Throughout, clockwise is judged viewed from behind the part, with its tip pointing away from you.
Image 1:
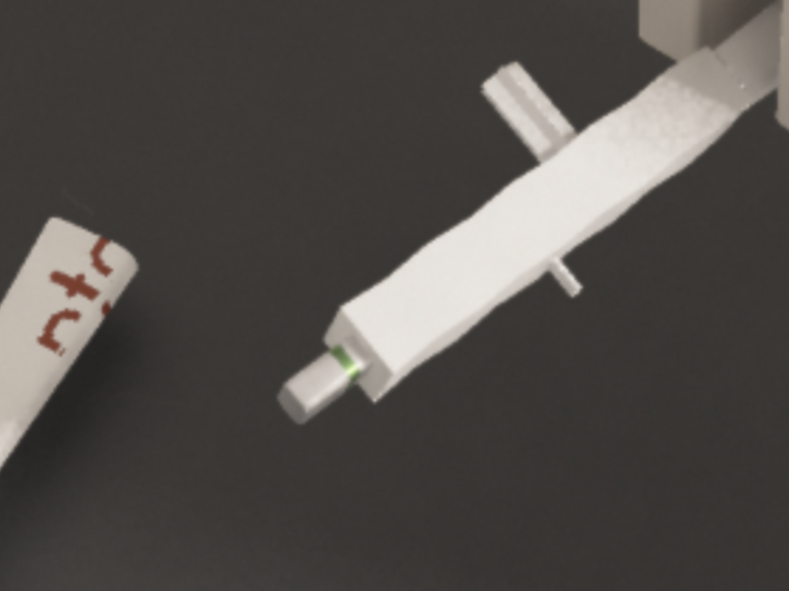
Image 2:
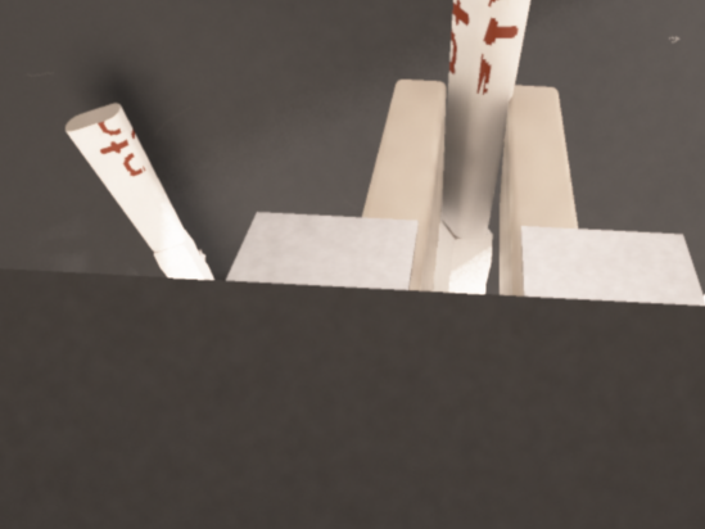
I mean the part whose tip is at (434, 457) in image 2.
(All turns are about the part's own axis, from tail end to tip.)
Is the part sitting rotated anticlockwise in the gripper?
yes
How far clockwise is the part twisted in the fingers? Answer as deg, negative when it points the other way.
-26
